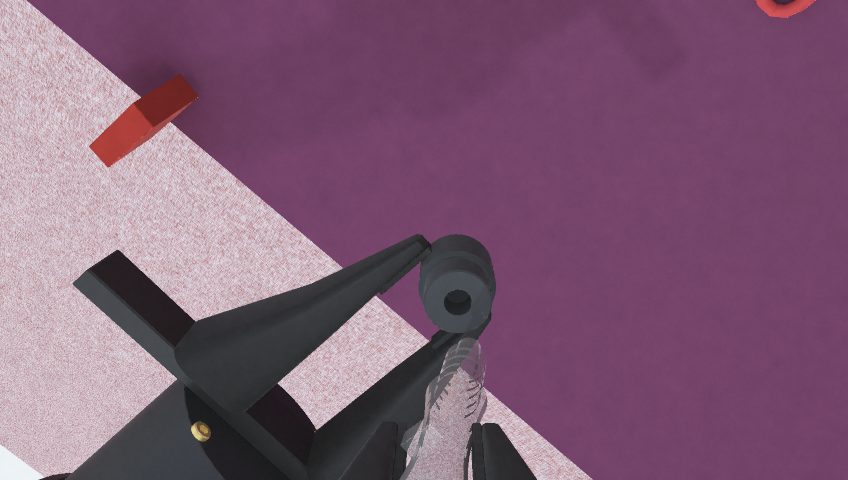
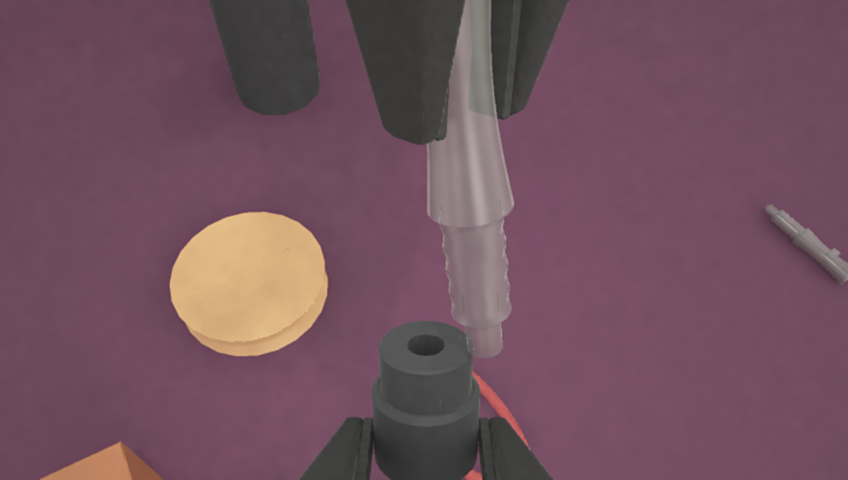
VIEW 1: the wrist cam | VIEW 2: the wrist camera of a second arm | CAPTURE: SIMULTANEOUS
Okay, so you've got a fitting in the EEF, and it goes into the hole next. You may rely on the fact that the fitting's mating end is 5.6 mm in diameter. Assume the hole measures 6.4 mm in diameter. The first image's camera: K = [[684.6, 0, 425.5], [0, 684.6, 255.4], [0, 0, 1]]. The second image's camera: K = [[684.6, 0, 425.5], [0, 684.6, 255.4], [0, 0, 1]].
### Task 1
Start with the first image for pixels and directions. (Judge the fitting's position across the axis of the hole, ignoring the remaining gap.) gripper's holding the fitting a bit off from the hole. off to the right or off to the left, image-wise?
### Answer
to the right
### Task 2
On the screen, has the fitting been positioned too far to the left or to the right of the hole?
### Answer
It has been positioned too far to the right.
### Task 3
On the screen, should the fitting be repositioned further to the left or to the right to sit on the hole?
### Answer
It should be repositioned further to the left.
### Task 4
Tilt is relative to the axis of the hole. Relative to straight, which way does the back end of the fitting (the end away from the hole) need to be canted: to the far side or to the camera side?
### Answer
Far side
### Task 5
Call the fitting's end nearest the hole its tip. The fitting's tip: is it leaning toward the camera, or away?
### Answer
away
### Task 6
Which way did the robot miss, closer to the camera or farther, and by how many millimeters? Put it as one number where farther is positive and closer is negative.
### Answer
+10.5 mm
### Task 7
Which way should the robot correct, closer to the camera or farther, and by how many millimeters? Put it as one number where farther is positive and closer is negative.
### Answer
-10.5 mm
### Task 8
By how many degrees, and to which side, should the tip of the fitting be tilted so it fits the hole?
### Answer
8° to the left
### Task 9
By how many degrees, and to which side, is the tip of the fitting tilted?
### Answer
8° to the right
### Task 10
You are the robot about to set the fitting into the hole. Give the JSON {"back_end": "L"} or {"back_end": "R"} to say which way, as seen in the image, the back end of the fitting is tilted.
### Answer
{"back_end": "L"}
